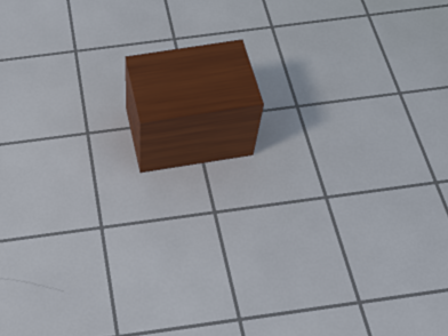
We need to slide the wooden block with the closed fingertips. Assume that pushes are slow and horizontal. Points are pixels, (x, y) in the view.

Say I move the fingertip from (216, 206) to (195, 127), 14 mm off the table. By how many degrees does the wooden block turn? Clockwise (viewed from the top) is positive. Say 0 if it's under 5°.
0
